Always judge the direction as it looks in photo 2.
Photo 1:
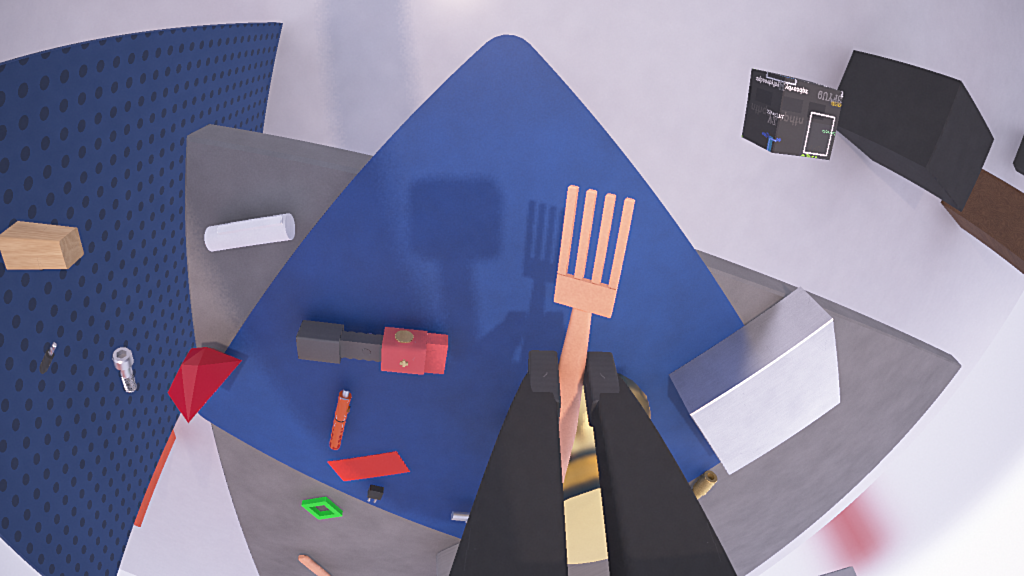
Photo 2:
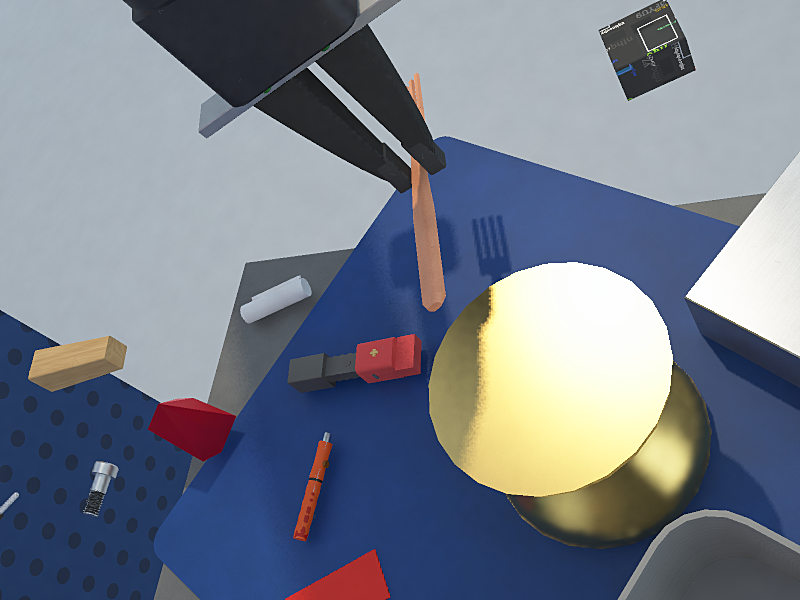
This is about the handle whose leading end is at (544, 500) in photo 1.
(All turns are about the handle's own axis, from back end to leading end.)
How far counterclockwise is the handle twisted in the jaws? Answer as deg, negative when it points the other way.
22
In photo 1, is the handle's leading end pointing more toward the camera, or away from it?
Away
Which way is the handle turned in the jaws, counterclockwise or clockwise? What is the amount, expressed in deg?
Counterclockwise, 22°
